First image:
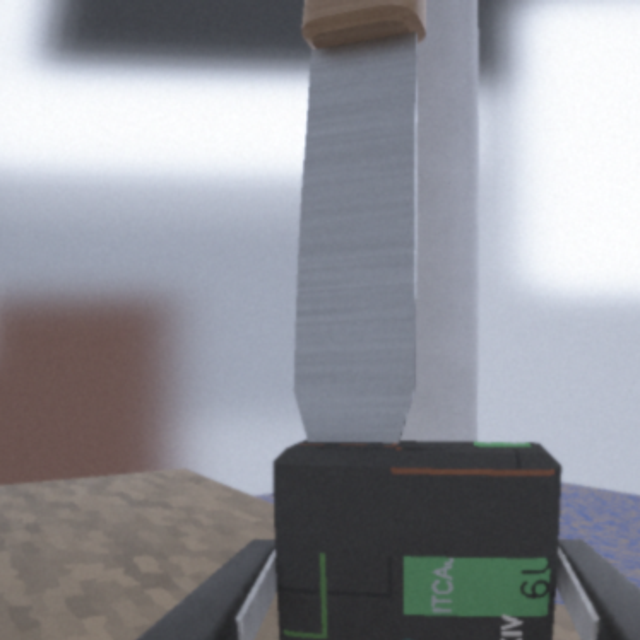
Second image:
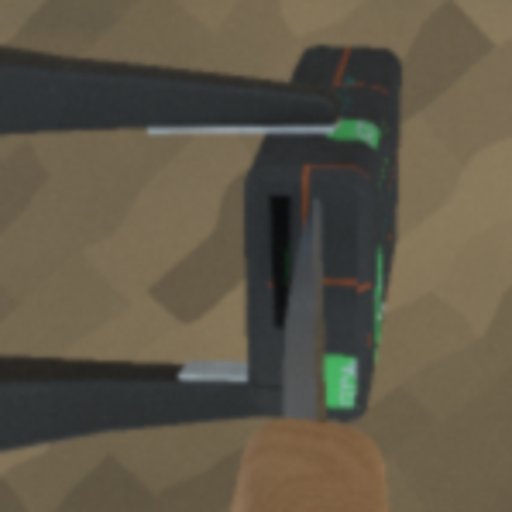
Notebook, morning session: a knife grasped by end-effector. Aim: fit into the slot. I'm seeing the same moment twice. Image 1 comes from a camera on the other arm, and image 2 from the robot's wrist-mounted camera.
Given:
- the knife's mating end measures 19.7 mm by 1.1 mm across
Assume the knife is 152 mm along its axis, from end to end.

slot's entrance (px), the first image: [374, 448]
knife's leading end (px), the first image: [352, 442]
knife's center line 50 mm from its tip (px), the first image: [359, 141]
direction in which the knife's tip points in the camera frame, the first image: [0.00, 1.00, -0.06]
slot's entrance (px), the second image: [281, 264]
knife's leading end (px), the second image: [302, 242]
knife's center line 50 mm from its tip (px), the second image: [302, 405]
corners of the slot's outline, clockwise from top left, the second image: [270, 196], [290, 197], [290, 329], [272, 328]
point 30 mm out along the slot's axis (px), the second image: [250, 356]
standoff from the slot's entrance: 0.4 mm
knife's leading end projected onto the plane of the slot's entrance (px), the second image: [302, 241]
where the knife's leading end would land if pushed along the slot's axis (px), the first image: [352, 445]
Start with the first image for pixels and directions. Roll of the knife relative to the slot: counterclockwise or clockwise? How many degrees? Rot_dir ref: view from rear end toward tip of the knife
clockwise, 11.2°
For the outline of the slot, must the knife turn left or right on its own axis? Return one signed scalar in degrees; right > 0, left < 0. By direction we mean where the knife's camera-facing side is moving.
11.2
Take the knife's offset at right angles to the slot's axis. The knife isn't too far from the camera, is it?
Yes, it is.
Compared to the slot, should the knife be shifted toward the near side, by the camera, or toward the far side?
Toward the near side, 3.7 mm.
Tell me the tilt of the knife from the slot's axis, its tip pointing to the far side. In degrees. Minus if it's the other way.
-6.9
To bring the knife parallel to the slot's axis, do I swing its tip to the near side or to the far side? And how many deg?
far side, 6.9°
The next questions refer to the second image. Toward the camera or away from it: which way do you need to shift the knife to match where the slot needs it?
Away
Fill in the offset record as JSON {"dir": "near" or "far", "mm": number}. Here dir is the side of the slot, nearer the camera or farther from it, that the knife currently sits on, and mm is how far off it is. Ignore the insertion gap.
{"dir": "near", "mm": 4.5}
